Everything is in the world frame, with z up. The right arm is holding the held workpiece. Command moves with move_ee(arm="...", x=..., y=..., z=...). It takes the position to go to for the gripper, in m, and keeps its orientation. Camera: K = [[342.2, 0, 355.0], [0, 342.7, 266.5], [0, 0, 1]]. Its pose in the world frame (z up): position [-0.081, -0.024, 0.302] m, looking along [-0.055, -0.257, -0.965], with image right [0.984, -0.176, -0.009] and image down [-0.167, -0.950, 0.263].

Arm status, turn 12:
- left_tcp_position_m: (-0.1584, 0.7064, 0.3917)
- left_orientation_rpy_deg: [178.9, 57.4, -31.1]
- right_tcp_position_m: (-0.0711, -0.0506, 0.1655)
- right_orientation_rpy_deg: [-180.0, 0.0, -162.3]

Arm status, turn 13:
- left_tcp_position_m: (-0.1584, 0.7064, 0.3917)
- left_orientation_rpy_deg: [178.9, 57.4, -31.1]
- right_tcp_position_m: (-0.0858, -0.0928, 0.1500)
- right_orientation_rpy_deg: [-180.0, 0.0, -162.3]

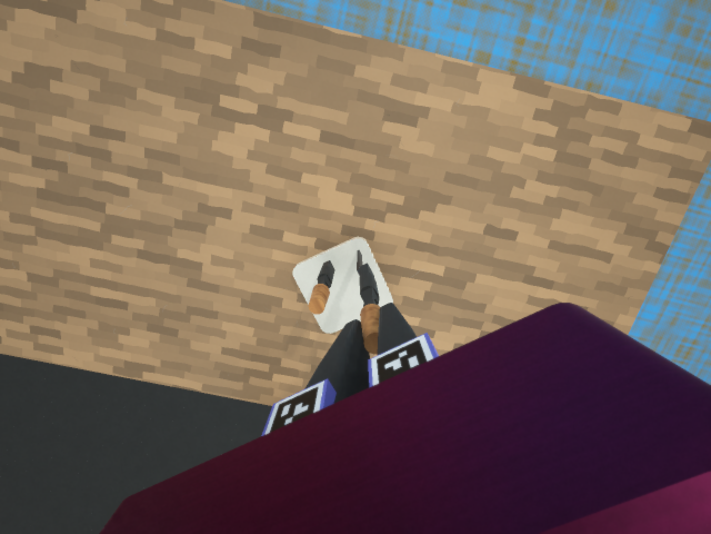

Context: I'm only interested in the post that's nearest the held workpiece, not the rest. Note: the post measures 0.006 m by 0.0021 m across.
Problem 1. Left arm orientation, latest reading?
[178.9, 57.4, -31.1]
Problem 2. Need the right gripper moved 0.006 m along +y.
move_ee(arm="right", x=-0.0858, y=-0.0868, z=0.1500)
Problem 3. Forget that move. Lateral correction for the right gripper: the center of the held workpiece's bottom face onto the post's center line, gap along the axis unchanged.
move_ee(arm="right", x=-0.0908, y=-0.0945, z=0.1500)
